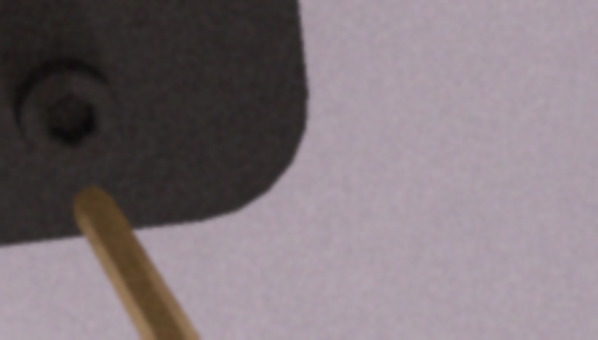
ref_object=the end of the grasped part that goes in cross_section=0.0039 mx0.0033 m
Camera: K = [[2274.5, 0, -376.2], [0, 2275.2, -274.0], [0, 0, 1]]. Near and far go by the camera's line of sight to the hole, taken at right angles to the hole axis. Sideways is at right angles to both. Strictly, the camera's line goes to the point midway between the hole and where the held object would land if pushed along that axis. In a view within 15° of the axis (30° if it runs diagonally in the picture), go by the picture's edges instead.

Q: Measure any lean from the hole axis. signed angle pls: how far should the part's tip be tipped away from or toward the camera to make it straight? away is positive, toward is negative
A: -6.5°
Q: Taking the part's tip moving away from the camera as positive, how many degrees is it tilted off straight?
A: 6.5°
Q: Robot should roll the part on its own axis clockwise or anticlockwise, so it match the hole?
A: anticlockwise
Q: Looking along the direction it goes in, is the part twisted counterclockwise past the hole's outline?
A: No.
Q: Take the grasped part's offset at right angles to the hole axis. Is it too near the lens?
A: No
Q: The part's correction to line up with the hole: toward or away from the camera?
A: Toward
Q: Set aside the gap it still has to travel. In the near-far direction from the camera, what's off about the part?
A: It's too far from the camera.
